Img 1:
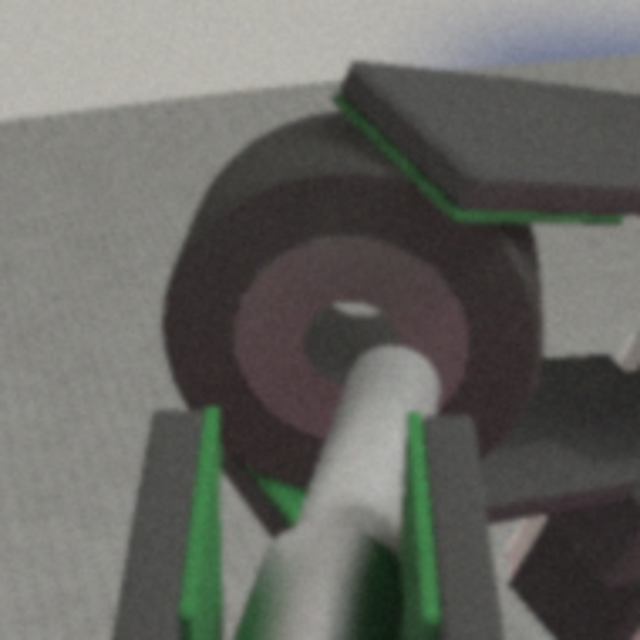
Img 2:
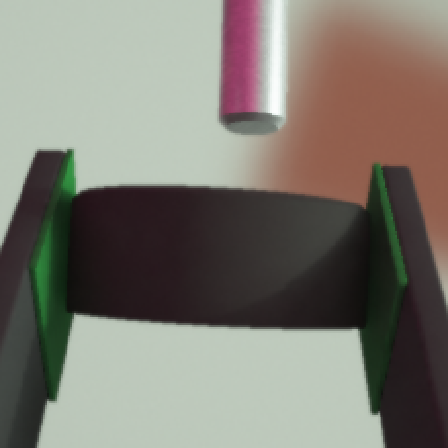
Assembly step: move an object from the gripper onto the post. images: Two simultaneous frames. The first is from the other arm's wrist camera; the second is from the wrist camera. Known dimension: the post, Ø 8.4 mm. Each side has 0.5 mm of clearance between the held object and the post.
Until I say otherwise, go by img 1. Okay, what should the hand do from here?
Tilt the object's tail end 5° right, pivoting on its leading end. Shift the object 5.1 mm right and 2.9 mm to the near side. Then push it straight on.
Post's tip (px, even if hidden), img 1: (395, 381)
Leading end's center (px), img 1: (350, 344)
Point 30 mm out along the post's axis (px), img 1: (437, 243)
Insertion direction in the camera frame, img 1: [-0.15, 0.53, -0.83]
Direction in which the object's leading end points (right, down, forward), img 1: [-0.05, 0.54, -0.84]
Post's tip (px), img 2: (251, 128)
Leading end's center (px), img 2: (221, 203)
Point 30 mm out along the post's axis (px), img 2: (248, 375)
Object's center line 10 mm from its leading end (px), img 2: (217, 282)
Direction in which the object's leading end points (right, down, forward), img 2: [0.05, -0.99, 0.12]
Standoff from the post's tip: 8.5 mm
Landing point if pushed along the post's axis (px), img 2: (223, 137)
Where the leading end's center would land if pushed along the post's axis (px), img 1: (334, 389)
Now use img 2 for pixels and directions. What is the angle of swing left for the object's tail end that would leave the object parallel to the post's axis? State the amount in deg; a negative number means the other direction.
-2
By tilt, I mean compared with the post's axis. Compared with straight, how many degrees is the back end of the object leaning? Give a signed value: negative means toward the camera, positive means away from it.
+5°
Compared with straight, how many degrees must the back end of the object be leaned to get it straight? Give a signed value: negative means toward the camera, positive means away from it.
-5°
